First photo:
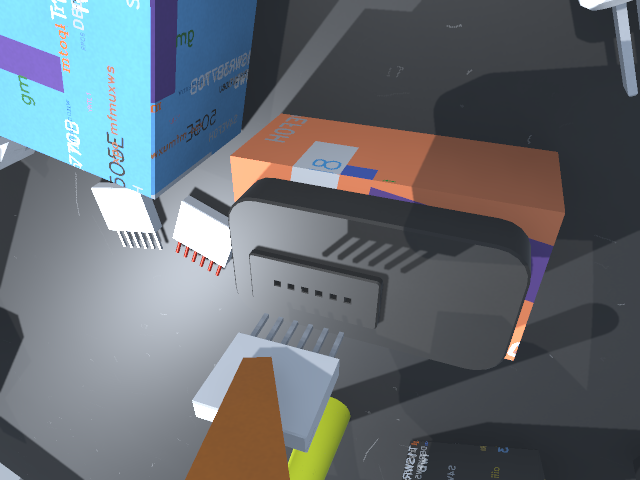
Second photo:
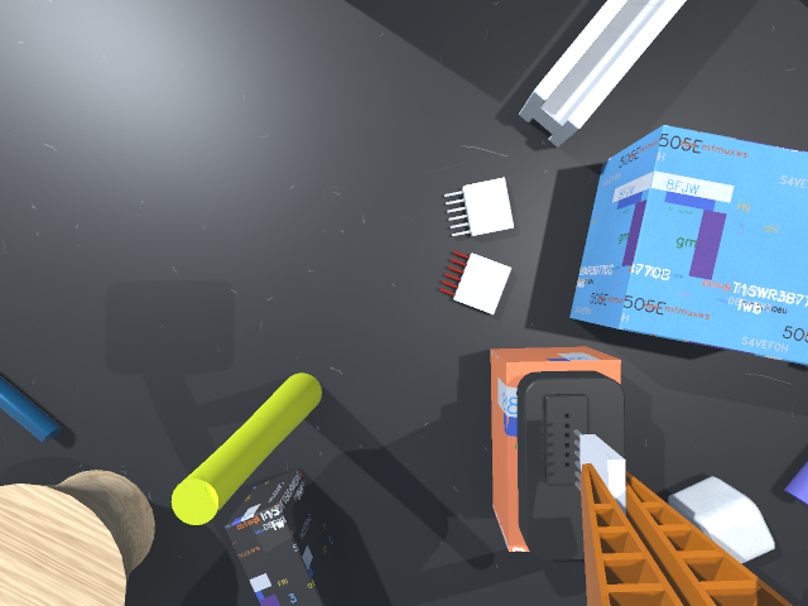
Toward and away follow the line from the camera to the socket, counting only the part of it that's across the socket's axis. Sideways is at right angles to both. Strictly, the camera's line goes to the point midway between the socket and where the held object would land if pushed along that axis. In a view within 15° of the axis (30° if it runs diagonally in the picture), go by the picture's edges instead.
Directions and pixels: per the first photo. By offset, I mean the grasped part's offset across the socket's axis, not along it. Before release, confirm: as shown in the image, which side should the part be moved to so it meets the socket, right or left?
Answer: Left
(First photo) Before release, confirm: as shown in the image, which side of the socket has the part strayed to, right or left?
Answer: Right
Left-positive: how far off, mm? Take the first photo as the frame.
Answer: -2 mm
